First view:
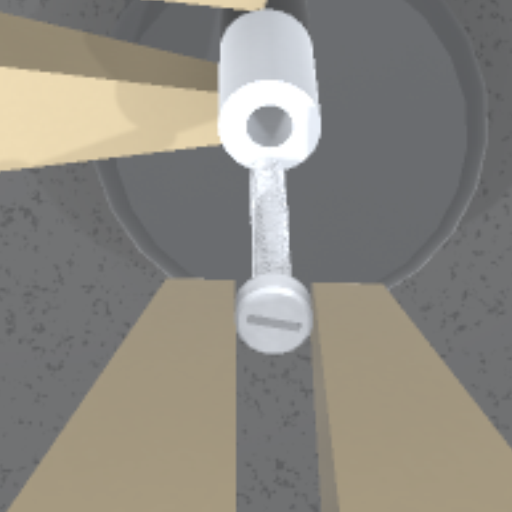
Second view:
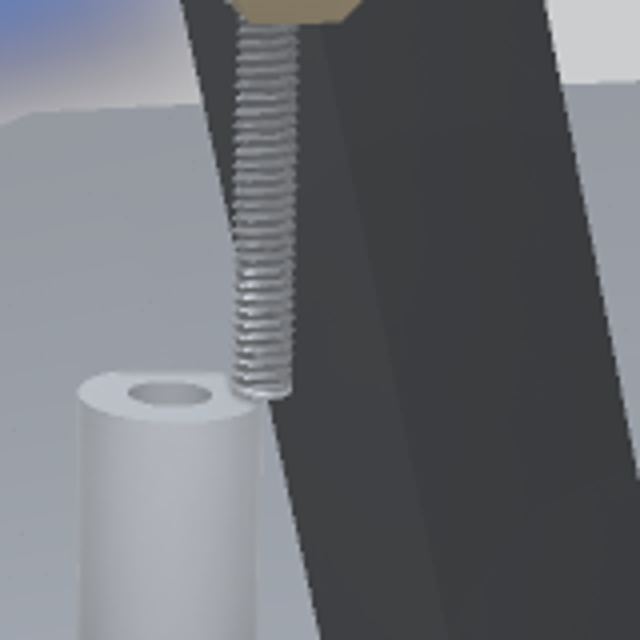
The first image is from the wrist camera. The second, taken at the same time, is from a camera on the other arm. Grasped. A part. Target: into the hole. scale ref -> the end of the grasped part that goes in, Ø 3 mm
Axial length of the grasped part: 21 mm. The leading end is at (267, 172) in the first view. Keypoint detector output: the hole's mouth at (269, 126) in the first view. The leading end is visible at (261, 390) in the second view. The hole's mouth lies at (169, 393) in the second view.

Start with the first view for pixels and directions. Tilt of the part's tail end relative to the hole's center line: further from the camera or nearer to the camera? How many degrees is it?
0 degrees
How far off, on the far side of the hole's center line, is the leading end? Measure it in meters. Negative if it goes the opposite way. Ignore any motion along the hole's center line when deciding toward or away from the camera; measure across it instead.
0.0043
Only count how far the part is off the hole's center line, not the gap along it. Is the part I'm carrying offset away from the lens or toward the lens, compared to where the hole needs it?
It's offset away from the lens.
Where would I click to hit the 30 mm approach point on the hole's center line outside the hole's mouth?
(280, 351)
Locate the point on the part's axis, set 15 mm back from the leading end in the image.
(271, 275)
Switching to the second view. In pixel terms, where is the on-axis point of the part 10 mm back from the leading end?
(264, 185)
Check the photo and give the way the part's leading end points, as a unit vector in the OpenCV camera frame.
[0.01, 0.99, 0.14]
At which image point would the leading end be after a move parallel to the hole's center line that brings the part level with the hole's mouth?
(261, 393)
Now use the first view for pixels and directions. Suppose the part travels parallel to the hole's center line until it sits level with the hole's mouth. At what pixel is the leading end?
(267, 171)
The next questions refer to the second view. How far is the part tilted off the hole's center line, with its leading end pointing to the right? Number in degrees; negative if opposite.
0
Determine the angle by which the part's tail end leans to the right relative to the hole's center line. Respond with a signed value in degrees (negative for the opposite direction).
0
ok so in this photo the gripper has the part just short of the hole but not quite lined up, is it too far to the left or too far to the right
too far to the right
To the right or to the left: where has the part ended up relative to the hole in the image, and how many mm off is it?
To the right, 4.3 mm
